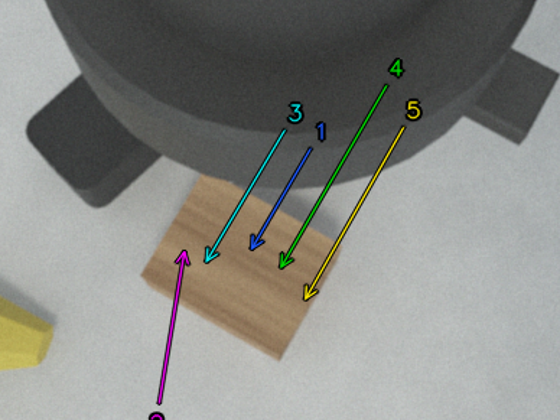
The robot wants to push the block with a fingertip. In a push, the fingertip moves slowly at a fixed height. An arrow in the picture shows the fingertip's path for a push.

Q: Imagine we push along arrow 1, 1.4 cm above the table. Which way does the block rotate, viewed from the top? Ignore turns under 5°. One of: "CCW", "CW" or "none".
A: none
